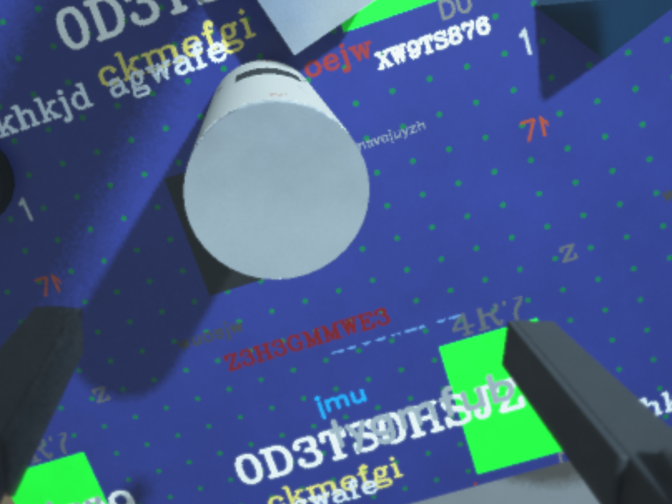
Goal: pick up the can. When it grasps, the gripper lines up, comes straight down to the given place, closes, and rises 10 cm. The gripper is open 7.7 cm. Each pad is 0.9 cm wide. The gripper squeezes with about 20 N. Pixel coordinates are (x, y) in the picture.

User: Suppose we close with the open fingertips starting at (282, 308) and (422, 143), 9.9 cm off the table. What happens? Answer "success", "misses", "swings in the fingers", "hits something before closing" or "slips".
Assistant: misses
